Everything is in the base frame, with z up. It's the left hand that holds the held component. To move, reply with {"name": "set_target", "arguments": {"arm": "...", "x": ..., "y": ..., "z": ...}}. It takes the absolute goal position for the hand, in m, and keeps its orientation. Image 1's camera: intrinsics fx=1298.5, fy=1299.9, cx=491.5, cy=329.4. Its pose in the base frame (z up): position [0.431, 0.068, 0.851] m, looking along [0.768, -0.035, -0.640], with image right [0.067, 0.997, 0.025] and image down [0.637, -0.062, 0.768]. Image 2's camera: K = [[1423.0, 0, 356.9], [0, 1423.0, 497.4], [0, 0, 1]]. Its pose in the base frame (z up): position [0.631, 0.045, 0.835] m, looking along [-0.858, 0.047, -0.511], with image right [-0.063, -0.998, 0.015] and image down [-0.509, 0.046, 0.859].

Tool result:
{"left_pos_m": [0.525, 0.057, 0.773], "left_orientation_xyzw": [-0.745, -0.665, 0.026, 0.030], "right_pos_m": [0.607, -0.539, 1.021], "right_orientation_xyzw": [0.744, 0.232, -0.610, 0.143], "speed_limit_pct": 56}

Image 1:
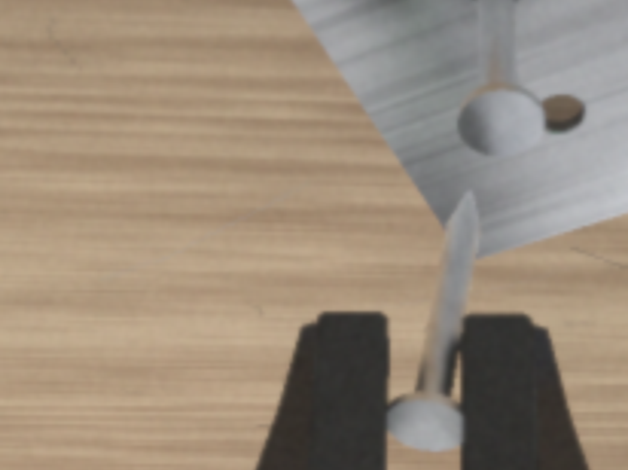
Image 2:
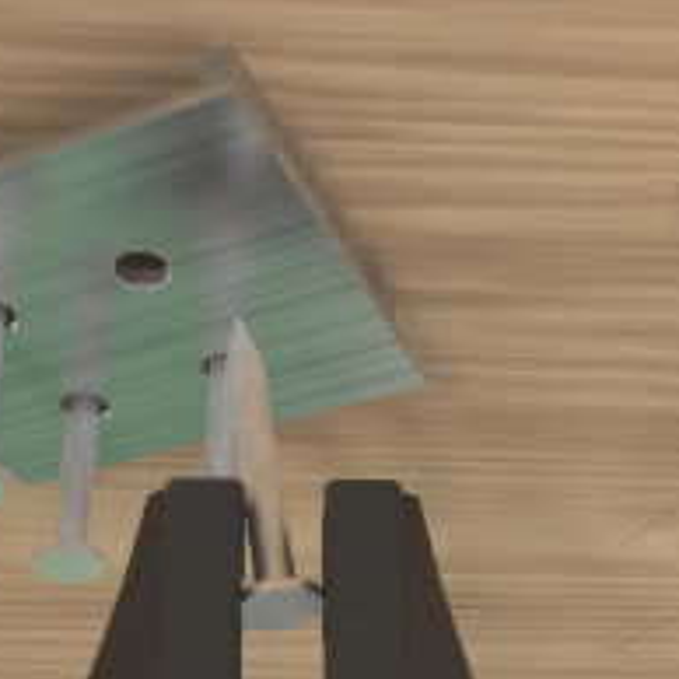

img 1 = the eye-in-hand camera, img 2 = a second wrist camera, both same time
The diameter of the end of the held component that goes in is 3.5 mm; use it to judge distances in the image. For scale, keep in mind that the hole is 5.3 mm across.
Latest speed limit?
56%
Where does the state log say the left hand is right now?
[0.525, 0.057, 0.773]
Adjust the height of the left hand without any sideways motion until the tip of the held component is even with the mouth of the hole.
{"name": "set_target", "arguments": {"arm": "left", "x": 0.525, "y": 0.057, "z": 0.765}}
